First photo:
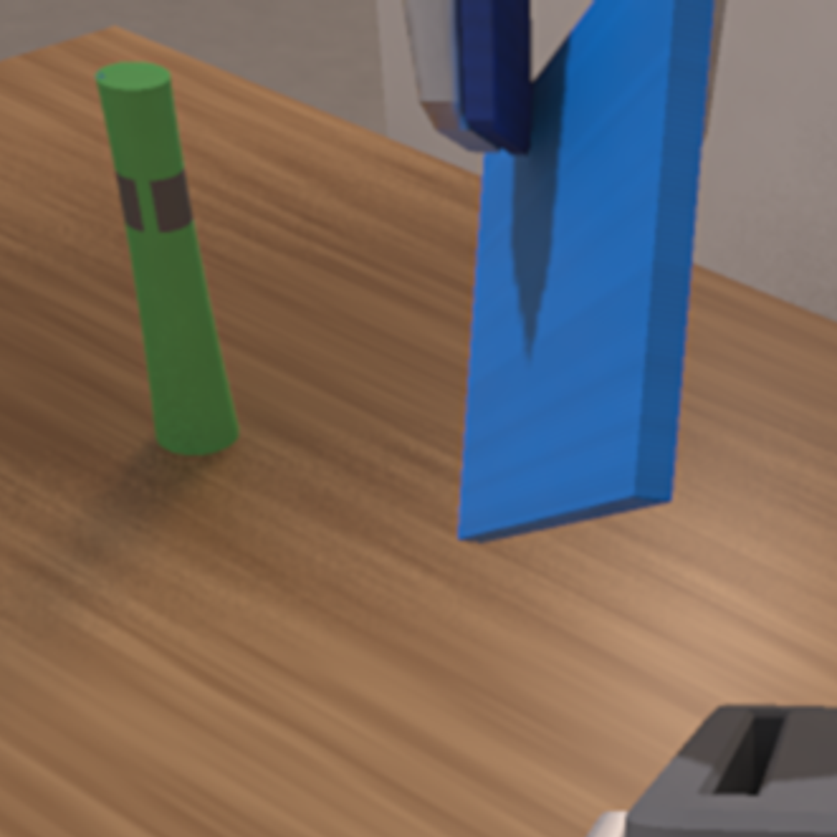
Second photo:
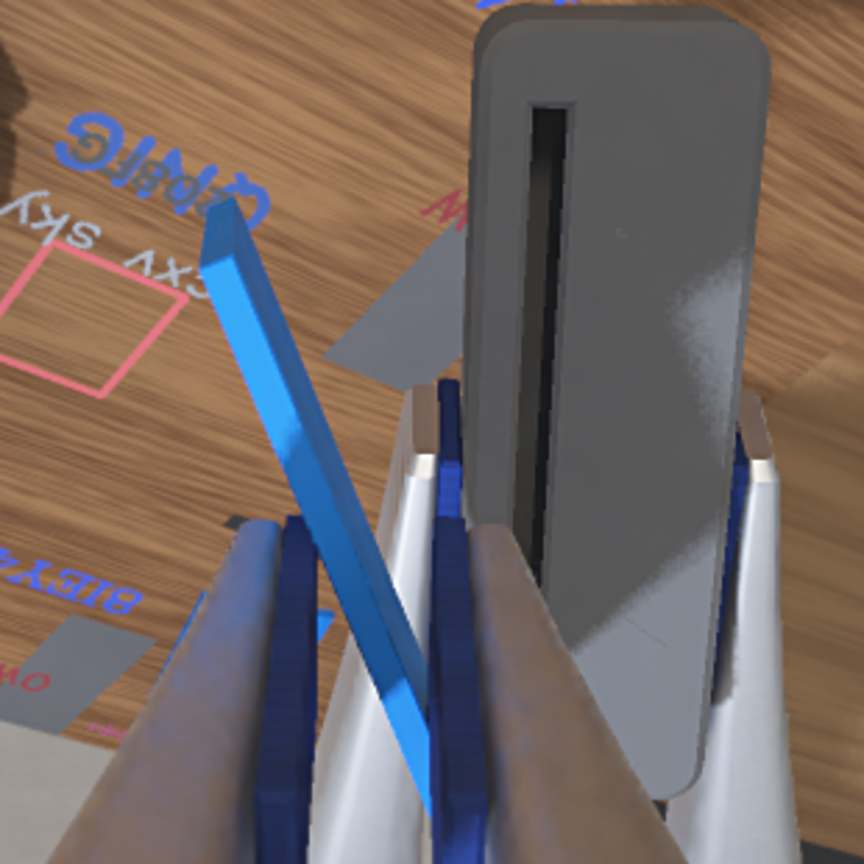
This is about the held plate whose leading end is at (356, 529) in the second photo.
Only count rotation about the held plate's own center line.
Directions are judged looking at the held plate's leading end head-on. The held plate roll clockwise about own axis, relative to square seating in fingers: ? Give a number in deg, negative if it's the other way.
22
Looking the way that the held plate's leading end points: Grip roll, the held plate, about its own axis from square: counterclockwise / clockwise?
Counterclockwise
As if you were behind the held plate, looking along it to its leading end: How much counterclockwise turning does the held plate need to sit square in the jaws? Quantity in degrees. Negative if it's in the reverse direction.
-22
